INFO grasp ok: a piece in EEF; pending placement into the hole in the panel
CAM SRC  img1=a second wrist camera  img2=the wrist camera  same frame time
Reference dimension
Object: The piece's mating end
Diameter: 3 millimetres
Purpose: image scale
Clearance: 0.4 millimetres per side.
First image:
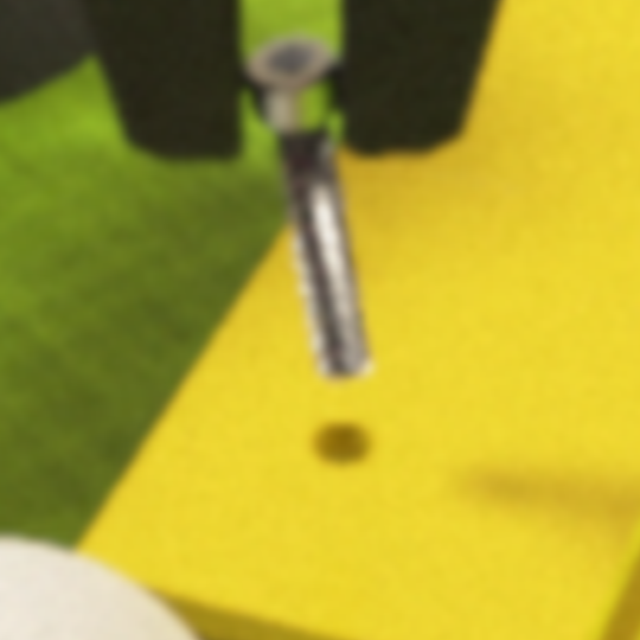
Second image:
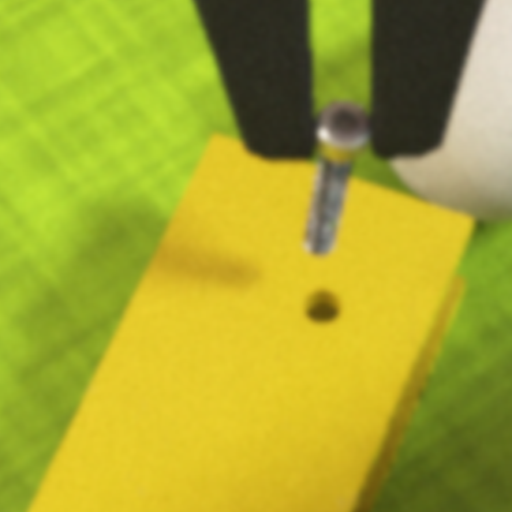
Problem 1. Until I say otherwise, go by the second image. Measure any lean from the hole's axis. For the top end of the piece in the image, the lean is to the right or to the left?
right
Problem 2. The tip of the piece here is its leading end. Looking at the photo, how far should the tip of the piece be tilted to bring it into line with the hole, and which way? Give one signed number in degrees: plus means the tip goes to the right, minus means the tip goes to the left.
8°
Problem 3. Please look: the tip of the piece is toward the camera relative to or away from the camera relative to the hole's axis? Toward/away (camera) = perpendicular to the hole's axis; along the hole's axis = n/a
Away
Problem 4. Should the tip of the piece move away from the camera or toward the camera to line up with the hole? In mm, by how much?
2.5 mm toward
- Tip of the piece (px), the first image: (344, 365)
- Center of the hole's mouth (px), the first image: (342, 443)
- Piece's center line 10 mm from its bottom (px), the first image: (317, 212)
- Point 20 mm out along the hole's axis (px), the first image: (341, 141)
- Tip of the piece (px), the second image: (318, 243)
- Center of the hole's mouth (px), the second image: (322, 306)
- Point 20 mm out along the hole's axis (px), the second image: (316, 190)
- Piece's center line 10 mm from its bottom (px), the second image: (331, 183)
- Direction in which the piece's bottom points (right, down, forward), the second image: [-0.12, 0.33, 0.94]
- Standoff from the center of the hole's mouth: 7.5 mm
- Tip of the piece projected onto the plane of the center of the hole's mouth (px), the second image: (320, 284)
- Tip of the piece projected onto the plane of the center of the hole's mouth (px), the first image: (345, 472)
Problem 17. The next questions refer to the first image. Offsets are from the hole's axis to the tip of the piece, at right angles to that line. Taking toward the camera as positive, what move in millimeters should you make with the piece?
-2.5 mm
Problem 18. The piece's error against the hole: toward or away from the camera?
Toward
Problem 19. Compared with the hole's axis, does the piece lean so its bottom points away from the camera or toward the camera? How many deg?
0 degrees
